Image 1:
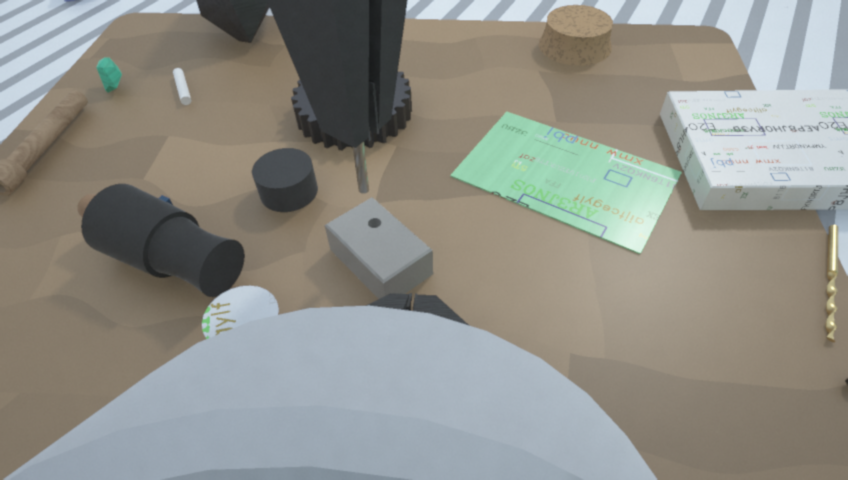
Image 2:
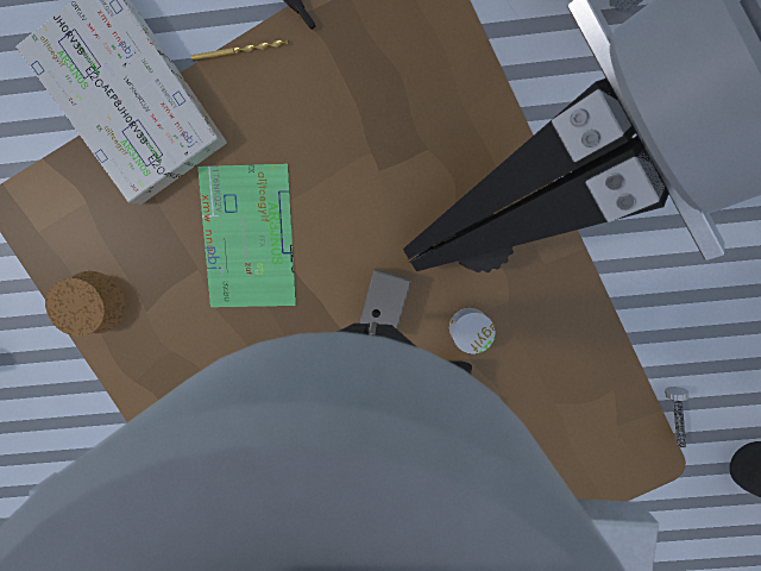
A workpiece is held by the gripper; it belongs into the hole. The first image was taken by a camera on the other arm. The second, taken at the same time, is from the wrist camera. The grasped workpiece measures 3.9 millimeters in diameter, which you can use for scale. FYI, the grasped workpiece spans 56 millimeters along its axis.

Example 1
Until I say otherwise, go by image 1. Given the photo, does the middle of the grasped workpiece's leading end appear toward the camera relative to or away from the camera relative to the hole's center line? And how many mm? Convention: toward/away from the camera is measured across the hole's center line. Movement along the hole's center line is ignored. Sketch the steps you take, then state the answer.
Image 1: leading end at [363, 190], hole at [374, 222]
Image 2: leading end at [374, 325], hole at [376, 313]
Let g be the gap along the axis, d the offset away from image 1's camera, and s the offset to the right in image 1
s ≈ -2.1 mm
In image 1 it looks 12.0 mm out along the axis: 0.68 g + 0.73 d + 0.01 s = 12.0
In image 2 it looks 0.2 mm across the axis (right is positive): -0.62 d - 0.79 s = 0.2
Solving: g = 15.2 mm, d = 2.4 mm
=> 2.4 mm away

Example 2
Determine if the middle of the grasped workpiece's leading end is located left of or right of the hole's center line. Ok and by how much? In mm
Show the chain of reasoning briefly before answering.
Leading end at [363, 190], hole at [374, 222]
Gap along the axis ≈ 15.0 mm
Pushed straight in, it lands at [368, 219]
Its miss has a component of 5.7 px left
Scale that way ≈ 2.65 px/mm
Offset = 5.7 / 2.65 = 2.2 mm
=> 2.2 mm left

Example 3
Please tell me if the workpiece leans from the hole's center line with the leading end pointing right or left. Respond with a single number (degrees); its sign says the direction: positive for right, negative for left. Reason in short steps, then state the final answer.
Leading end at [363, 190]
10 mm back along its center line: [361, 170]
If it were straight, that would be at [360, 169]
The difference has a component of 0.5 px right
At about 2.9 px/mm, that's 0.5 / 2.9 = 0.2 mm
Its back end leans asin(0.2 / 10) = 1° that way, so its leading end points left
=> -1

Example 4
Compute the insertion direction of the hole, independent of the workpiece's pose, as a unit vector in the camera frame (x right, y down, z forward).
[0.03, 0.65, 0.76]

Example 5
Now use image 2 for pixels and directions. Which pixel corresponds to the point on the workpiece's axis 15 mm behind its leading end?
[373, 331]

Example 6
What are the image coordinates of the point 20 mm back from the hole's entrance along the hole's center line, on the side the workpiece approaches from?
[374, 321]

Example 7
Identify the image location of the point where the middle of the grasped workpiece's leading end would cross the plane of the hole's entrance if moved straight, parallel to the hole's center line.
[375, 318]

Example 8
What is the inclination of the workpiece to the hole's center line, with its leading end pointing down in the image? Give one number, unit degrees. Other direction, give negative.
1

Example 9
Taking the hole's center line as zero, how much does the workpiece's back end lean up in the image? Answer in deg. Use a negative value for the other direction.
1
